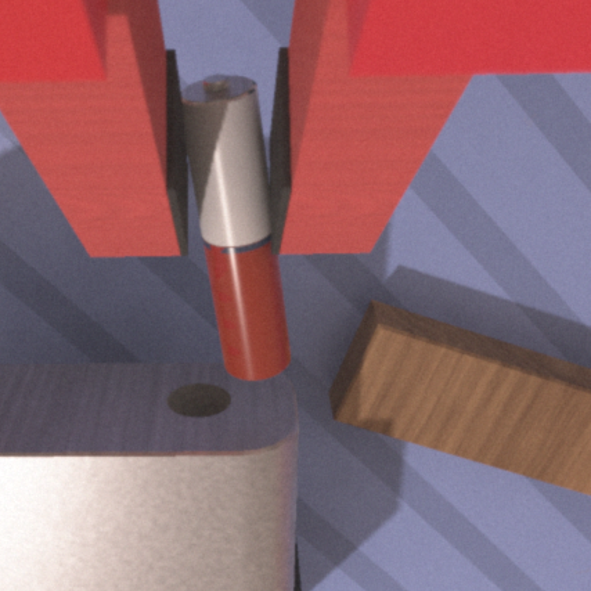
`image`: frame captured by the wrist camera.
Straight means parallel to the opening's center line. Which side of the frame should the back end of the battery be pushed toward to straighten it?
Right
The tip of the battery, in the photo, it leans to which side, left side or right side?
right
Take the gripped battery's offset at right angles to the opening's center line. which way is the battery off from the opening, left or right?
right
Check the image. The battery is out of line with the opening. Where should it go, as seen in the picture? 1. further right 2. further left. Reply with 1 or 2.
2
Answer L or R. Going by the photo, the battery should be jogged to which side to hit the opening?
L
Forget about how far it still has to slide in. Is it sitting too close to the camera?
Yes
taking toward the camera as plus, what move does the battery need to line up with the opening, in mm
-6.7 mm
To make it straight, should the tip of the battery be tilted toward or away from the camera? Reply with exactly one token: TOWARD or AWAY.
TOWARD
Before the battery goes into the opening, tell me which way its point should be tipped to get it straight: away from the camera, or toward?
Toward
